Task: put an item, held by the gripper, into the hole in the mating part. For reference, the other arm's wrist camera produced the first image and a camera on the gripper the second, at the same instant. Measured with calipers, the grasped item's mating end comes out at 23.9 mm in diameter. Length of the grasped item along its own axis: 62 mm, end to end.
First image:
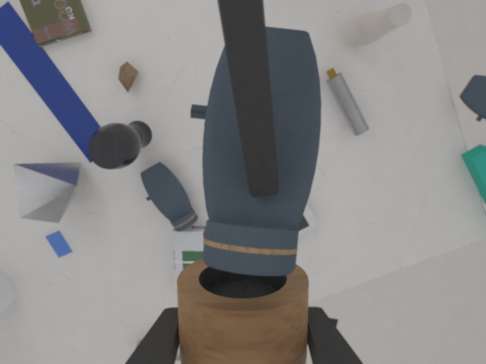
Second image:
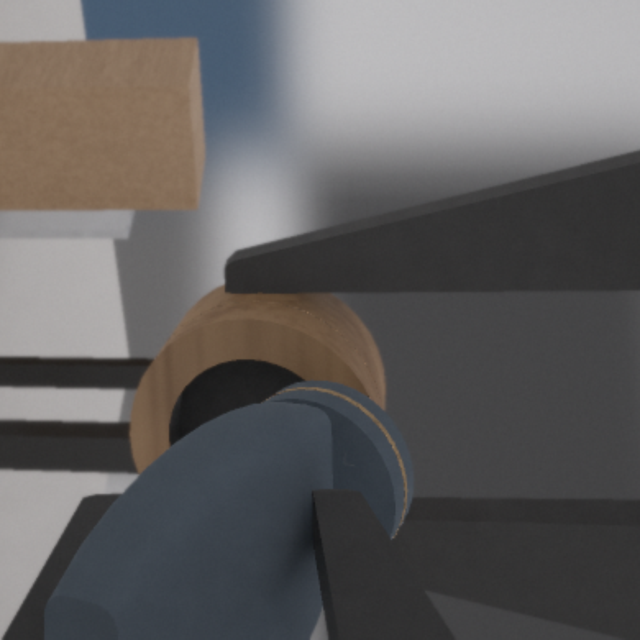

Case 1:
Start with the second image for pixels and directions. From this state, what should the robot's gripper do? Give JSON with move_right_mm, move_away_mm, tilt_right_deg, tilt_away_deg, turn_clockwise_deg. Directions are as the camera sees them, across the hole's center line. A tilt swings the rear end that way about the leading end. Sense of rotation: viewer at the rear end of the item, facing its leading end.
{"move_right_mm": -11.4, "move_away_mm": 4.6, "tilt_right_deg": 15, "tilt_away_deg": 3, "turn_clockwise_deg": 0}
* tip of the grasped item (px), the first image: (248, 266)
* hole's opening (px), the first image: (242, 276)
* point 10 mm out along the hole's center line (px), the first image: (242, 244)
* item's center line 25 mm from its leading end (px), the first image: (257, 169)
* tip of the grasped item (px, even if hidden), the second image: (329, 464)
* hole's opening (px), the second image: (252, 442)
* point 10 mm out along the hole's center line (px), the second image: (241, 473)
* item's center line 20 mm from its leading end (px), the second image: (276, 519)
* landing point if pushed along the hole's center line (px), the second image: (334, 436)
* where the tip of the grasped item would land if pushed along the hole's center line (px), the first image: (248, 297)
